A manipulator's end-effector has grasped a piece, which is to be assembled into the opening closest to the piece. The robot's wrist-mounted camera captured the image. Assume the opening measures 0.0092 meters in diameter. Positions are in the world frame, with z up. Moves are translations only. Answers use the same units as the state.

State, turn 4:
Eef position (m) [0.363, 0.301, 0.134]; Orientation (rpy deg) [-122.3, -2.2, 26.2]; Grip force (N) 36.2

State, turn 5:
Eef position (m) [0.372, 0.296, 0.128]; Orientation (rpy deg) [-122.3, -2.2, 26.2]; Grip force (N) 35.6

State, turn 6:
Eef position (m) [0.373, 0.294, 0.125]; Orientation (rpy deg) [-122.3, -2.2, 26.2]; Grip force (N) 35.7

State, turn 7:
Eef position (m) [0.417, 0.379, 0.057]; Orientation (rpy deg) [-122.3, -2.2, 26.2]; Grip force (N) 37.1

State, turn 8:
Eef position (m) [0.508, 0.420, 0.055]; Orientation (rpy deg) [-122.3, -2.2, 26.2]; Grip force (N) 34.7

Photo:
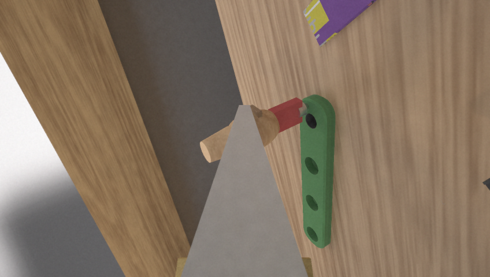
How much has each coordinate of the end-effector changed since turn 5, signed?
[0.136, 0.124, -0.073]
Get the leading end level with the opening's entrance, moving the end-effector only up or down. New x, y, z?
[0.508, 0.420, 0.055]
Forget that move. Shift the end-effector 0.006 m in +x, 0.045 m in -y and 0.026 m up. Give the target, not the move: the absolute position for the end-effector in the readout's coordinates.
[0.514, 0.375, 0.081]
